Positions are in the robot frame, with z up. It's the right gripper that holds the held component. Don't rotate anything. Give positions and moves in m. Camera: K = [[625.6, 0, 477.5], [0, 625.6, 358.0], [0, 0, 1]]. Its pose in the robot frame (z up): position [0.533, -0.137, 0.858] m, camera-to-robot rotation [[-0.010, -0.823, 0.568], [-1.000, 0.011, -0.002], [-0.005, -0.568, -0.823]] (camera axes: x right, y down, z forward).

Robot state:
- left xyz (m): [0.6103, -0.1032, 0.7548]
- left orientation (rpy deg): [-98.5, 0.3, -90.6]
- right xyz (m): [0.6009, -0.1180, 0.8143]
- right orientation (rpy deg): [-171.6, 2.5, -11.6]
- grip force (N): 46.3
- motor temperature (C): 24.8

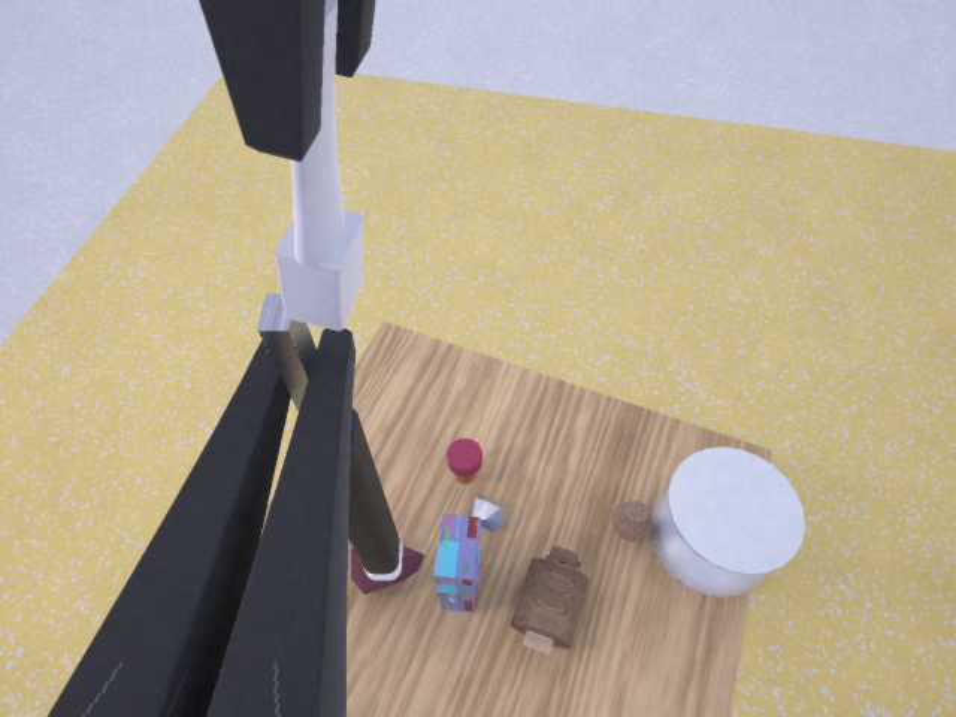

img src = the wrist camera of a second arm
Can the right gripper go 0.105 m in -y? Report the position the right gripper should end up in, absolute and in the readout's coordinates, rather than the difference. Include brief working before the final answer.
Now at [0.6009, -0.1180, 0.8143]
Move by [0.0000, -0.1050, 0.0000]
x: 0.6009 + 0.0000 = 0.6009
y: -0.1180 - 0.1050 = -0.2230
z: 0.8143 + 0.0000 = 0.8143
=> [0.6009, -0.2230, 0.8143]
